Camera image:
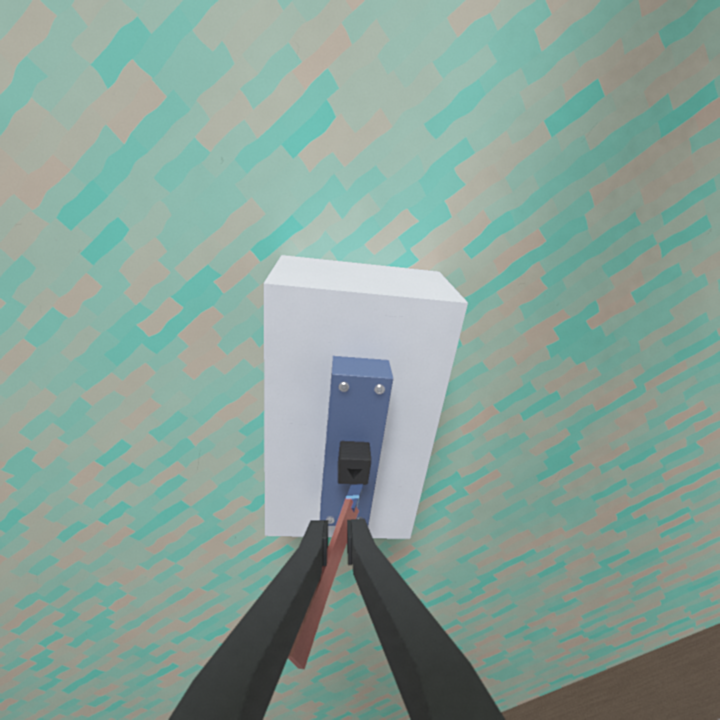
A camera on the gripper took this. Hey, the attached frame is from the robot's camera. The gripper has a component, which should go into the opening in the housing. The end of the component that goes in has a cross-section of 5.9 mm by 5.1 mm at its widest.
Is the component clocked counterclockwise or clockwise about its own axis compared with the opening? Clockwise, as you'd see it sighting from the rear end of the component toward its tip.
Counterclockwise

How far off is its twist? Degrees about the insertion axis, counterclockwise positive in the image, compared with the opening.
+30.6

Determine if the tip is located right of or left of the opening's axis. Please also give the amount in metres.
0.0015 m right

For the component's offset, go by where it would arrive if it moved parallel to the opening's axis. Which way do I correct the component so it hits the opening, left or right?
left

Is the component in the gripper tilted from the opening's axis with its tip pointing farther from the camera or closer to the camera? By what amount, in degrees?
6.0° closer

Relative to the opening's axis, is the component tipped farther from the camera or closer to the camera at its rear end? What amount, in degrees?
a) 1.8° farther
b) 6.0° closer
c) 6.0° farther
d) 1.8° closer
c

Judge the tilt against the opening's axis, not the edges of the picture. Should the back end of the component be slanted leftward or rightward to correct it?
It should be slanted rightward.

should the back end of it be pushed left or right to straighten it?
right
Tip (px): [358, 487]
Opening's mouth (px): [354, 472]
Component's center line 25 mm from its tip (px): [339, 540]
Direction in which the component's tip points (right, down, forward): [0.27, -0.53, 0.80]
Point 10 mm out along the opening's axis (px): [355, 489]
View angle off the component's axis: 54.1°

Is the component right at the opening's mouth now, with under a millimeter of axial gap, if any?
No
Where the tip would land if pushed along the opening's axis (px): [357, 472]
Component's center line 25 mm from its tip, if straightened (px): [361, 538]
